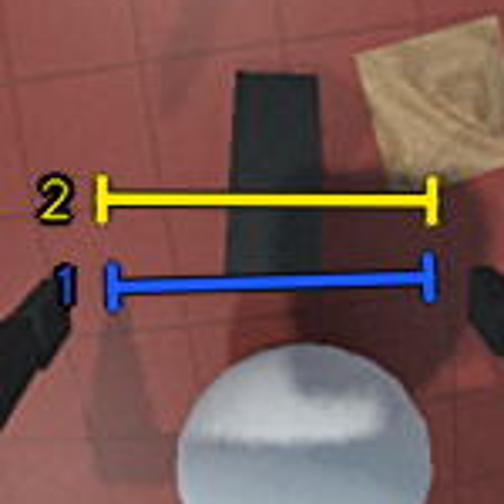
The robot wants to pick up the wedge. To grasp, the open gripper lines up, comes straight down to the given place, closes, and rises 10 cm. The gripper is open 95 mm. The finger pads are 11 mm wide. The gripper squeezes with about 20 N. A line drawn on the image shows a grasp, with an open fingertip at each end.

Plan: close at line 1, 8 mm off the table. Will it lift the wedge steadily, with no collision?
No.
